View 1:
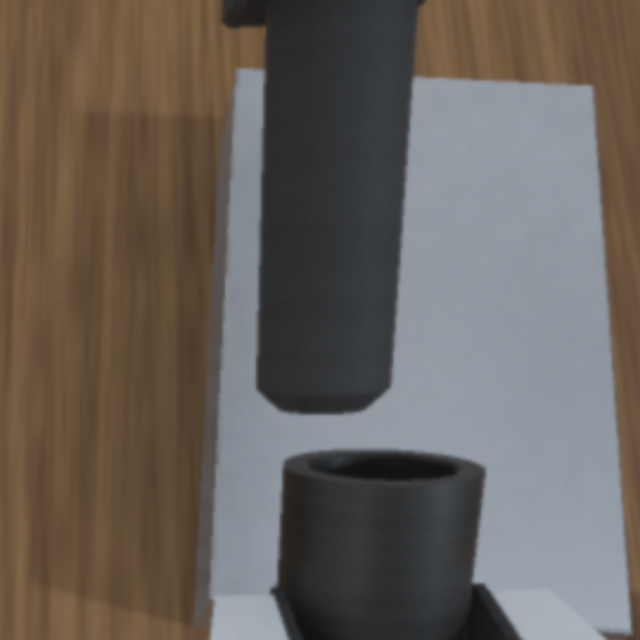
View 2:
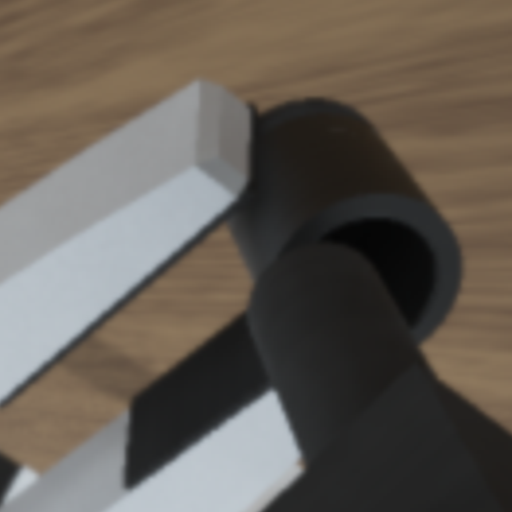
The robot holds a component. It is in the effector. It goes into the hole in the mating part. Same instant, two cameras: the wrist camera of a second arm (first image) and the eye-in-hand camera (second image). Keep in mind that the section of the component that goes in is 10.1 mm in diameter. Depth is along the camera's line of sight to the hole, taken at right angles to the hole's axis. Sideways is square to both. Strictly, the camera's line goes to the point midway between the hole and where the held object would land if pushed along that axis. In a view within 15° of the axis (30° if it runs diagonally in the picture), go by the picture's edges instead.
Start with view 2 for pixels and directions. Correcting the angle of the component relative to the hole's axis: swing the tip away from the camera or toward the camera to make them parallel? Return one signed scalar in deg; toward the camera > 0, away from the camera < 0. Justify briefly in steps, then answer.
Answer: Tip at (309, 294)
20 mm back along its center line: (375, 429)
If it were straight, that would be at (380, 430)
The difference has a component of 3.4 px toward the camera
At about 12.36 px/mm, that's 3.4 / 12.36 = 0.3 mm
Its tail end leans asin(0.3 / 20) = 1° that way, so its tip points away from the camera
So: 1

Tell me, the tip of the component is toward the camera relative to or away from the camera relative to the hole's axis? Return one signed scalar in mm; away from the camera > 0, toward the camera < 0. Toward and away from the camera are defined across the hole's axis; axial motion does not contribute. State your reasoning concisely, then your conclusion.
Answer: View 2: tip at (309, 294), hole at (364, 285)
View 1: tip at (321, 408), hole at (381, 465)
Let g be the gap along the axis, d the offset away from view 2's camera, and s the offset to the right in view 2
s ≈ -4.0 mm
In view 2 it looks -1.6 mm out along the axis: 0.52 g + 0.86 d + 0.03 s = -1.6
In view 1 it looks 4.3 mm out along the axis: 0.98 g + 0.19 s = 4.3
Solving: g = 5.2 mm, d = -4.8 mm
So: -4.8
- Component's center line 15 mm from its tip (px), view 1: (331, 203)
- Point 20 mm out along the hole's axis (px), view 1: (403, 205)
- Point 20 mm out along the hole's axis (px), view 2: (441, 412)
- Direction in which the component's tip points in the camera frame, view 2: [-0.03, -0.56, 0.83]
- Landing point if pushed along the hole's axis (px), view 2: (294, 266)
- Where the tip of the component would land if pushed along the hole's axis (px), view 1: (317, 472)

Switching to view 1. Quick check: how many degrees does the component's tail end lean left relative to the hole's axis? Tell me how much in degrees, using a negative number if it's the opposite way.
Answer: 1
